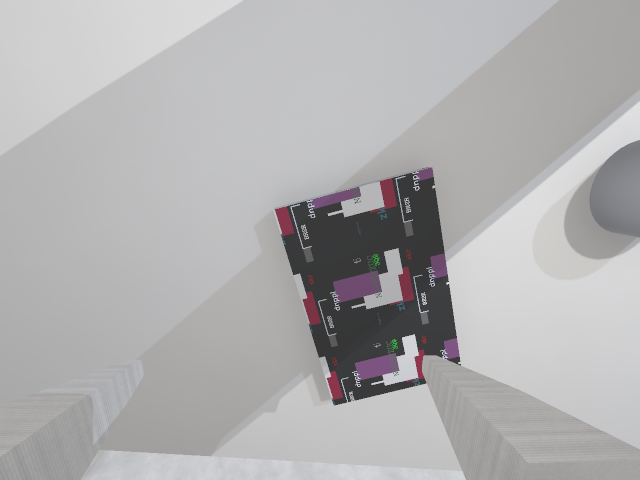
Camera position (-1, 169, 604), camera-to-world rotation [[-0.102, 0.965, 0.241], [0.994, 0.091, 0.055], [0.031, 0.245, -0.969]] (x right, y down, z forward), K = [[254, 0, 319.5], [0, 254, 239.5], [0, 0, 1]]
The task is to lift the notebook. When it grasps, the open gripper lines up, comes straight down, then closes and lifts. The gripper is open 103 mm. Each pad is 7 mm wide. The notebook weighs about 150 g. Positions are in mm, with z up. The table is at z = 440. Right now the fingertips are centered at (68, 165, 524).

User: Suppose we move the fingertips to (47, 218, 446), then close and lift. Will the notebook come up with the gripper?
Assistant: No

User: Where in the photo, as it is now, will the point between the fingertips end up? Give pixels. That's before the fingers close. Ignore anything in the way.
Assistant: (380, 258)

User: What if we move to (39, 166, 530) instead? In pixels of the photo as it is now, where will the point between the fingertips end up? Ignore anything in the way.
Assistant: (290, 303)

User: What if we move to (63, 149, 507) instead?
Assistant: (251, 326)

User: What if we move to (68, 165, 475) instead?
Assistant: (293, 302)

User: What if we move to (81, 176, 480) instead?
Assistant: (310, 328)

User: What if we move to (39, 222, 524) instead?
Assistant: (452, 305)
